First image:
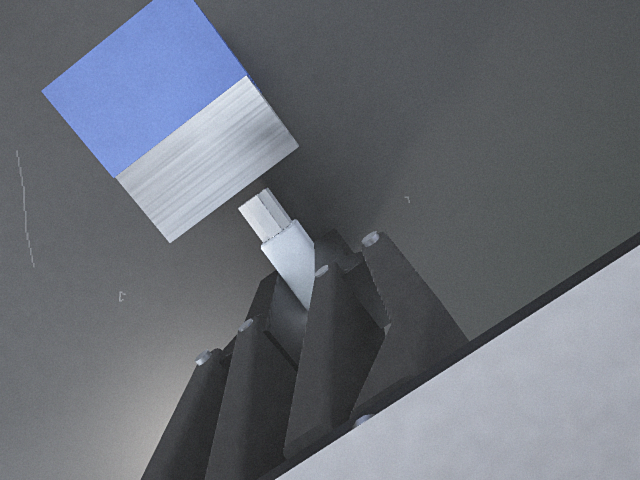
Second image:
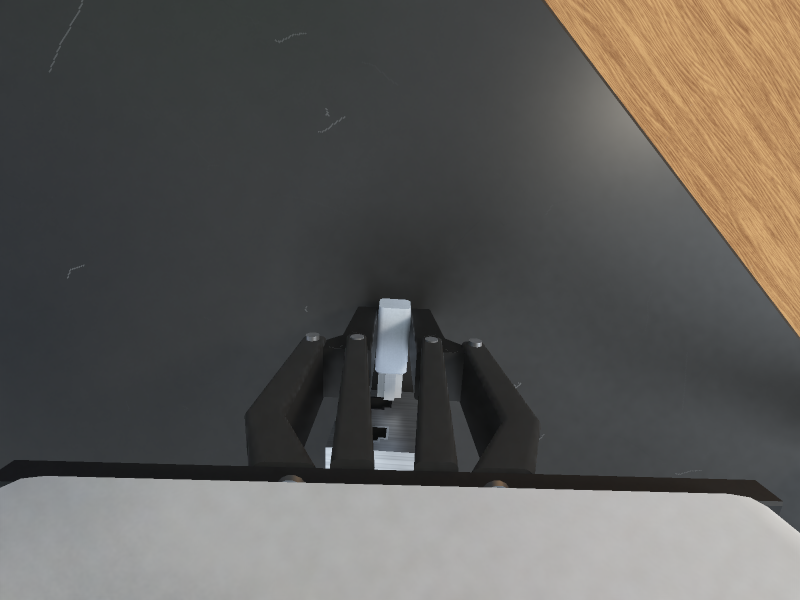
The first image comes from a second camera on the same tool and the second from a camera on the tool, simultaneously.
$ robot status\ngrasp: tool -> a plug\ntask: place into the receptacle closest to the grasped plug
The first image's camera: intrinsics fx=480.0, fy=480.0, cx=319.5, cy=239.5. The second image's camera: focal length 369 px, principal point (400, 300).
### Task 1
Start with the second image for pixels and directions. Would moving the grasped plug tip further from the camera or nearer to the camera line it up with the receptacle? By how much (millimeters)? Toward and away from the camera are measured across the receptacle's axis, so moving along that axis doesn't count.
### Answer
further, 0.8 mm

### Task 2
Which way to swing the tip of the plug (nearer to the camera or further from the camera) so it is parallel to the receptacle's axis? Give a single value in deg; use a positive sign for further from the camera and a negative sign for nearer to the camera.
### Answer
-3.0

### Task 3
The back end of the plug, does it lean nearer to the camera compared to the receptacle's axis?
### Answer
yes

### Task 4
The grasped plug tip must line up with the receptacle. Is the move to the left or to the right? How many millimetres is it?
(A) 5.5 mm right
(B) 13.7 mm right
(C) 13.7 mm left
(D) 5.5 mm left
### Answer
D
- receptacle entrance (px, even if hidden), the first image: (256, 176)
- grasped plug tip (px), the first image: (252, 197)
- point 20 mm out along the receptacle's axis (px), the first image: (291, 222)
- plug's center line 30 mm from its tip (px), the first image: (303, 266)
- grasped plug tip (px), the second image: (389, 394)
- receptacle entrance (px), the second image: (377, 401)
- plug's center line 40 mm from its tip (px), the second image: (394, 318)
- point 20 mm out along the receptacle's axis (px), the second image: (379, 365)
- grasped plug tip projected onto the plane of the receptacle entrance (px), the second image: (388, 403)
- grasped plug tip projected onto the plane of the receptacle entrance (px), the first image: (243, 185)

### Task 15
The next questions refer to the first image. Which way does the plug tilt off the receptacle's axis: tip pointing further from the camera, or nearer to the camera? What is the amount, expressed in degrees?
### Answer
further, 2.7°
